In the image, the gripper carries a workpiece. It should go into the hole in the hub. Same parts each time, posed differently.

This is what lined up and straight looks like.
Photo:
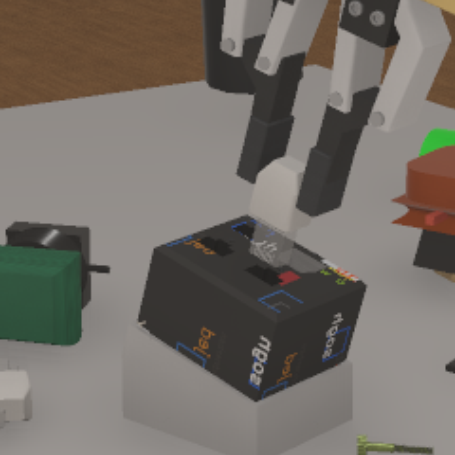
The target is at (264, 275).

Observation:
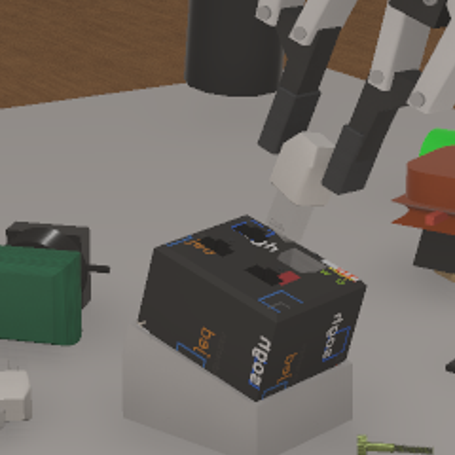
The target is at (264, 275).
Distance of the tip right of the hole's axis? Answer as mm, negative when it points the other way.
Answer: +2
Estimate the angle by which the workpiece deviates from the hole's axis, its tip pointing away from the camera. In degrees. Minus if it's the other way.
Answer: -2
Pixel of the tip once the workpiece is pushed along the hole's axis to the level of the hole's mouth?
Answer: (271, 274)

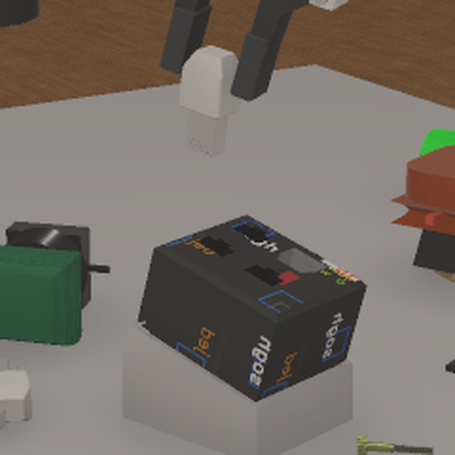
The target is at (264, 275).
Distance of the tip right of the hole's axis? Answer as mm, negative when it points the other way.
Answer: -29
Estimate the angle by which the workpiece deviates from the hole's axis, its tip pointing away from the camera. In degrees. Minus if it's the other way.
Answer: -3
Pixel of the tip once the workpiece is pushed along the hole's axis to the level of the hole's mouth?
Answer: (185, 228)

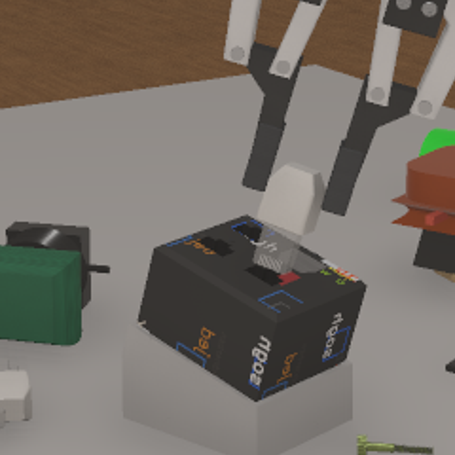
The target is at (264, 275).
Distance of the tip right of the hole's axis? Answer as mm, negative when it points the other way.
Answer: +2
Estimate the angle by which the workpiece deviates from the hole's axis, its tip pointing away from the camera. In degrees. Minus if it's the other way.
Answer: -12
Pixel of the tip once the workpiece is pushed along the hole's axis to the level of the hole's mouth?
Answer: (269, 277)

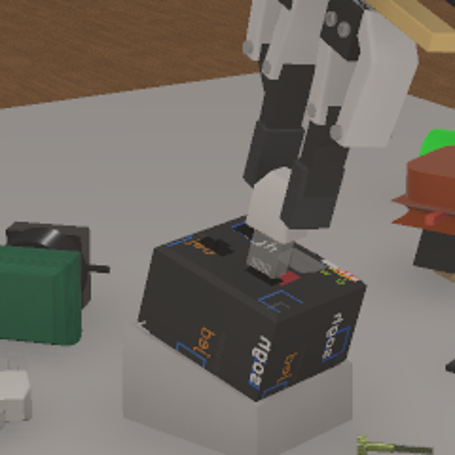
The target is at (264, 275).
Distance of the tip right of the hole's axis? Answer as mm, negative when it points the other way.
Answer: 0
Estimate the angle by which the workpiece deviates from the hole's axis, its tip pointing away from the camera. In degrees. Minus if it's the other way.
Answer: 0
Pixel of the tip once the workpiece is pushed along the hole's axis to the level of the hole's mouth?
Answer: (264, 275)

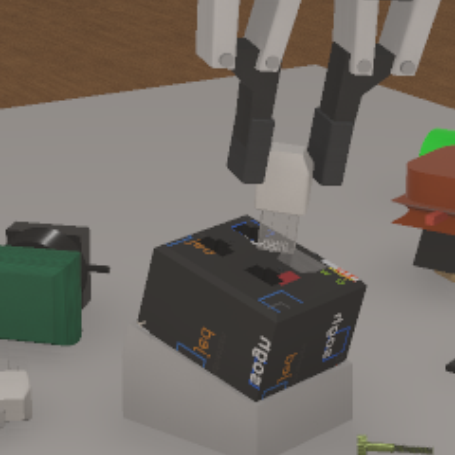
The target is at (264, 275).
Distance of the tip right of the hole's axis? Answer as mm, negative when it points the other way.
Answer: +2
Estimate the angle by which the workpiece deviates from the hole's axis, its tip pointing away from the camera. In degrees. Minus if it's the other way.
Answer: -4
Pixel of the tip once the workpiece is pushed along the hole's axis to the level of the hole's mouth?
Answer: (268, 278)
